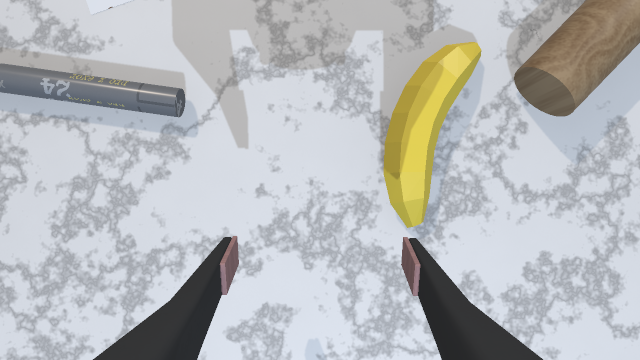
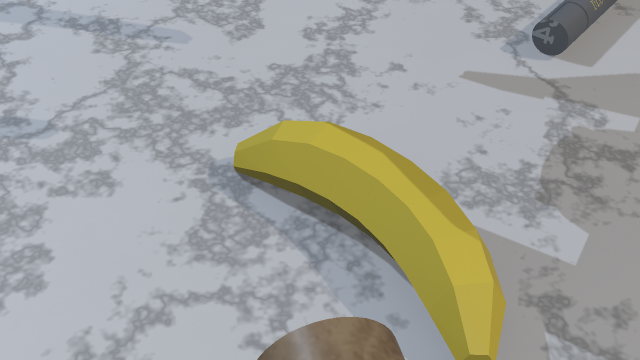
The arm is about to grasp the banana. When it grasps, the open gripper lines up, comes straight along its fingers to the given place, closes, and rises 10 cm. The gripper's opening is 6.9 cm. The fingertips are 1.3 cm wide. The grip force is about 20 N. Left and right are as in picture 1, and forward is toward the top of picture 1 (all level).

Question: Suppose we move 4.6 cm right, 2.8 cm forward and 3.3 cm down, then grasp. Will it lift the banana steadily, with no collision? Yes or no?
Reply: No

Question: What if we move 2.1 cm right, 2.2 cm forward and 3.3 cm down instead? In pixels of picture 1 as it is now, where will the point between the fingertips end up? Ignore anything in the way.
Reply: (362, 198)

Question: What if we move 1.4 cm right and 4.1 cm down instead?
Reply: (347, 241)
